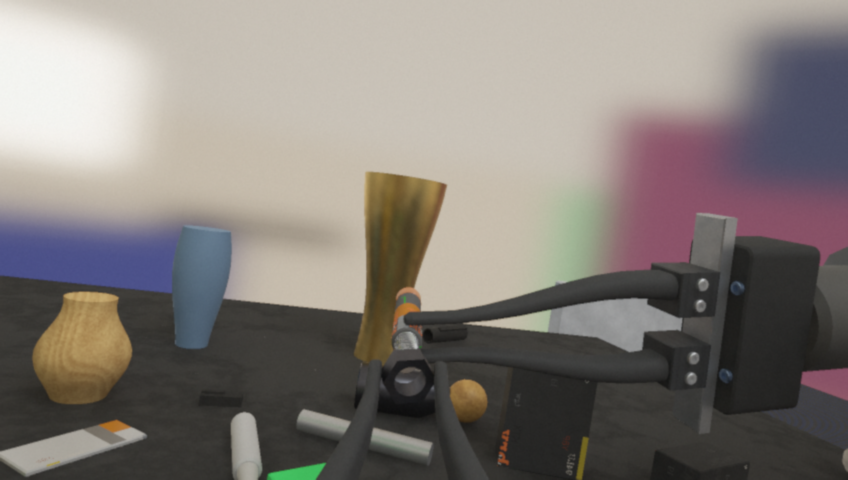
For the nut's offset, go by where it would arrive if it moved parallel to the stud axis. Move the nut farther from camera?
Yes
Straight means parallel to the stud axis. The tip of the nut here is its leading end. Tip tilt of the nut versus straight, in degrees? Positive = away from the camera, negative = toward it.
-5°
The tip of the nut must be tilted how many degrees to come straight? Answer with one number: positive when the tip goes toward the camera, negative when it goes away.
-5°
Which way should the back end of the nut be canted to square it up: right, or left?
It should be canted left.
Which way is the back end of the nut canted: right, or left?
It's canted right.
